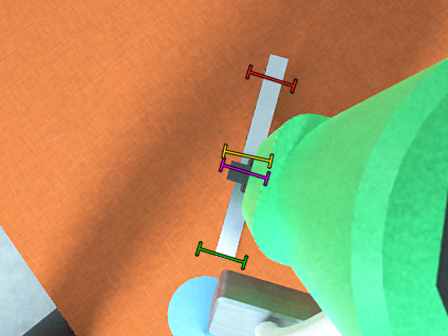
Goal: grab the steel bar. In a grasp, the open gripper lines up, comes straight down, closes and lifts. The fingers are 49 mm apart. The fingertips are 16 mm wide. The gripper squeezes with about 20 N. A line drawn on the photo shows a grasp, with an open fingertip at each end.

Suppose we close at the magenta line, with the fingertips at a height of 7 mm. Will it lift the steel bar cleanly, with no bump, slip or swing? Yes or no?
Yes
